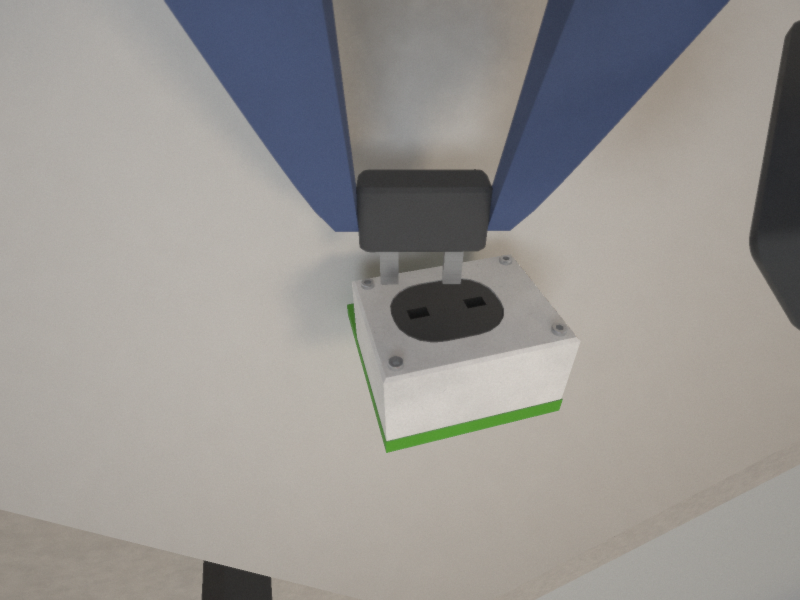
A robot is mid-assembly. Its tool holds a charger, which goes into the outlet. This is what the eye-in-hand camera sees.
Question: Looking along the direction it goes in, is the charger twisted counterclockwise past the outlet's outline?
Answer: No.
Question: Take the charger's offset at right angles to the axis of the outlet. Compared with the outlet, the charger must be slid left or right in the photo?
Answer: Right
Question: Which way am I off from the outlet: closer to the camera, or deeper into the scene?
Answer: Deeper into the scene.
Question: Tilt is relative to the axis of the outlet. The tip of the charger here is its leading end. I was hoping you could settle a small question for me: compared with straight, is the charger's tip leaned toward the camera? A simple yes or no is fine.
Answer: Yes
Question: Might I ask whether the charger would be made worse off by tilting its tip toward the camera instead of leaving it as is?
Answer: Yes
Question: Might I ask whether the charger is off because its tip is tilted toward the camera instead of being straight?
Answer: Yes
